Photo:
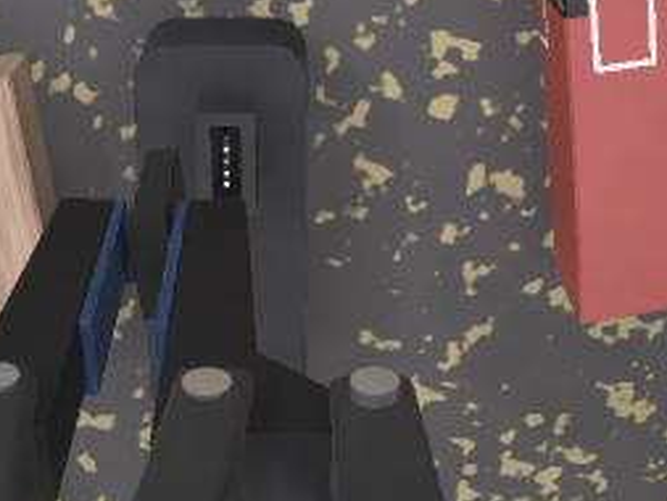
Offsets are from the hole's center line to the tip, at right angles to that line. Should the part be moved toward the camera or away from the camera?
away from the camera
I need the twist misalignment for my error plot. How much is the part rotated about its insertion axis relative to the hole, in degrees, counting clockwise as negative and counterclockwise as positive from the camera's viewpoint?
7°
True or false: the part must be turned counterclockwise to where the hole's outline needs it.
False
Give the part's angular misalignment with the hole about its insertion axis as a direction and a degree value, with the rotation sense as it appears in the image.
anticlockwise 7 deg
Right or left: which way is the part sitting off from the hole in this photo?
left
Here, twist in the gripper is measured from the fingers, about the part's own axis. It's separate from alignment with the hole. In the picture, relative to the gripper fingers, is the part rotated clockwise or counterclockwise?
It's rotated counterclockwise.
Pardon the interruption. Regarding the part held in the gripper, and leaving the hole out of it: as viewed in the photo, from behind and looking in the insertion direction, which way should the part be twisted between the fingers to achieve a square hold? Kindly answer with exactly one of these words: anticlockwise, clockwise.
clockwise
